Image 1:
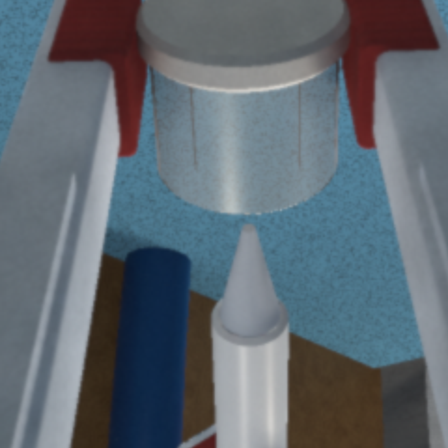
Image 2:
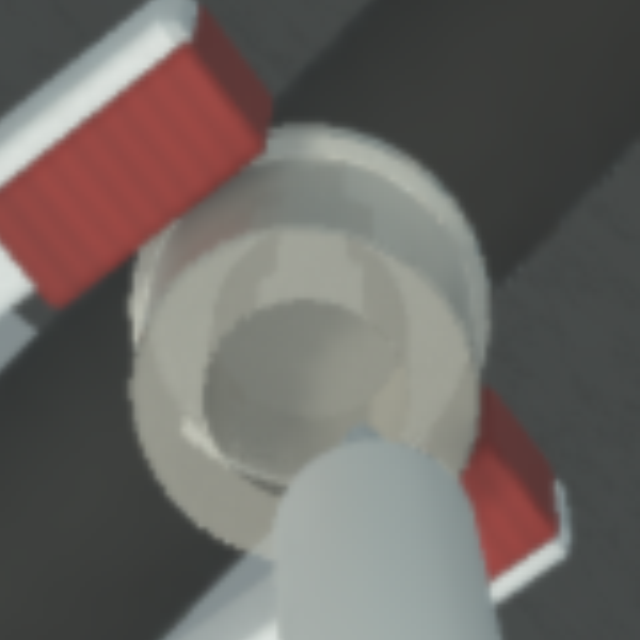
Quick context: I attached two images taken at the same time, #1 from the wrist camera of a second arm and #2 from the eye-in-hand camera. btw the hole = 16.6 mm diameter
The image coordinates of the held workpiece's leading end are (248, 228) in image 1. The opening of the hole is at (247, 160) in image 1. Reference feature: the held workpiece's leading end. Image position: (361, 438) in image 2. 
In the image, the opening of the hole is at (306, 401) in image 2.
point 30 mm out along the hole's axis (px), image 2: (298, 540)
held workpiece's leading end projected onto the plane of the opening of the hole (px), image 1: (245, 141)
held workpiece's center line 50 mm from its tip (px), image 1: (251, 423)
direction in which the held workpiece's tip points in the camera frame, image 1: [0.00, -0.84, -0.54]
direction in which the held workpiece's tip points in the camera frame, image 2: [-0.09, -0.51, 0.86]
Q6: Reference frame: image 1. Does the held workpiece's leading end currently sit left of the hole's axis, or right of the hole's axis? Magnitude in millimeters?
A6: left, 0.2 mm
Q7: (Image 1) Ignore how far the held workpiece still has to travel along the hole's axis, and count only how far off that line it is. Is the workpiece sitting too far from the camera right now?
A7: Yes
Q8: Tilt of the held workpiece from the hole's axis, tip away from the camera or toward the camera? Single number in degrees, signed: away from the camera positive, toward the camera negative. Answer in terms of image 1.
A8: -3
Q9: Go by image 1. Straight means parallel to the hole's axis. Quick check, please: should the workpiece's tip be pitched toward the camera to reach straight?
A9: No
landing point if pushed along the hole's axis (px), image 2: (362, 363)
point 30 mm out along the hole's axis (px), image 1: (252, 306)
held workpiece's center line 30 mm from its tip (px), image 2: (381, 587)
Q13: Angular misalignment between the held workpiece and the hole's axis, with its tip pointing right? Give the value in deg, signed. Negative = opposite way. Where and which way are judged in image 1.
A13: 1
